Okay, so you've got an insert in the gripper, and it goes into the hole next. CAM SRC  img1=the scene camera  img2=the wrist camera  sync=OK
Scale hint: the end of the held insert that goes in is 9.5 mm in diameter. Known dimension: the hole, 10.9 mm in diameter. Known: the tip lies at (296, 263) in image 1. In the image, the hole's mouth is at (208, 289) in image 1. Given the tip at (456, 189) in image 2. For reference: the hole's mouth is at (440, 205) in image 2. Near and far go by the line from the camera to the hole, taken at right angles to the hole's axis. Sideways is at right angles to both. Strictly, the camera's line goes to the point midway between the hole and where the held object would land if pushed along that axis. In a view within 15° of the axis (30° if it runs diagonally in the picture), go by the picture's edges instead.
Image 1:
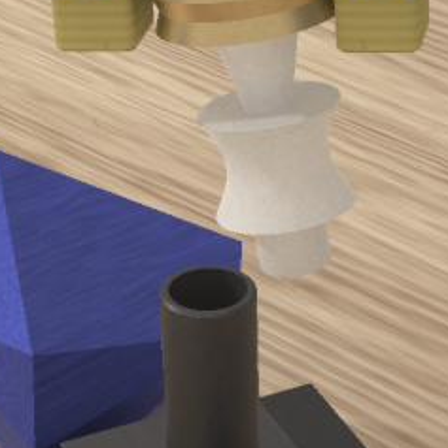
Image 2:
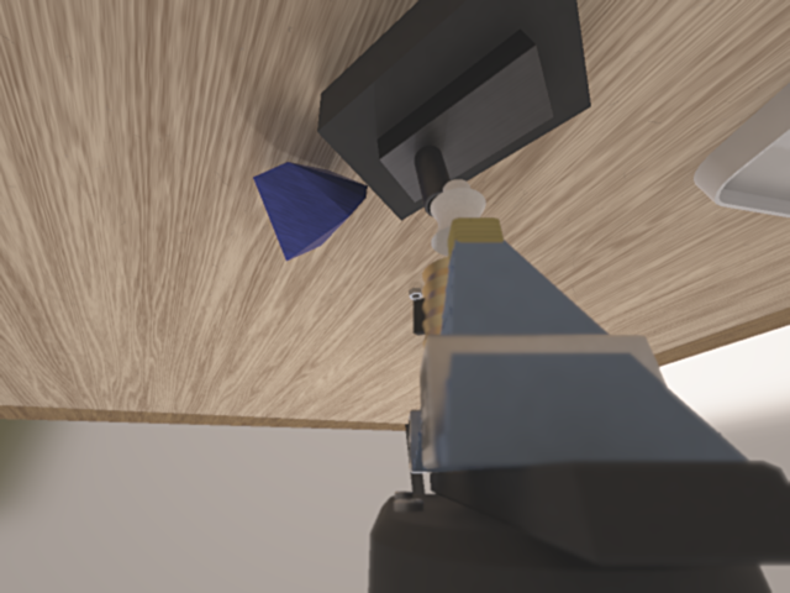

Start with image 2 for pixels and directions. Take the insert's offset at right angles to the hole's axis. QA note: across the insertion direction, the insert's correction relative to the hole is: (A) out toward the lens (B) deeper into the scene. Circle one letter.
B

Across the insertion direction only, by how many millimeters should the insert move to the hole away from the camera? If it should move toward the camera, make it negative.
+10.7 mm

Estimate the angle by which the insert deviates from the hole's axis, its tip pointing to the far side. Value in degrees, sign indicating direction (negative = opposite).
-7

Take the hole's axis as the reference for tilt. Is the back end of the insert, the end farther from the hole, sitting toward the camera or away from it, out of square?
Away from it

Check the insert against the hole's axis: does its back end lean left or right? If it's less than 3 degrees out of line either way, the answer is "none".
left

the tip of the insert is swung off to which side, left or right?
right
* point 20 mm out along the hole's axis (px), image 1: (203, 160)
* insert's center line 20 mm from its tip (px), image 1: (271, 122)
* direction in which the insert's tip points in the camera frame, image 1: [0.16, 0.91, 0.38]
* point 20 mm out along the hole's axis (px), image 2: (450, 241)
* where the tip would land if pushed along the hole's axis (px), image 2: (452, 177)
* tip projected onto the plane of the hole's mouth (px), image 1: (296, 307)
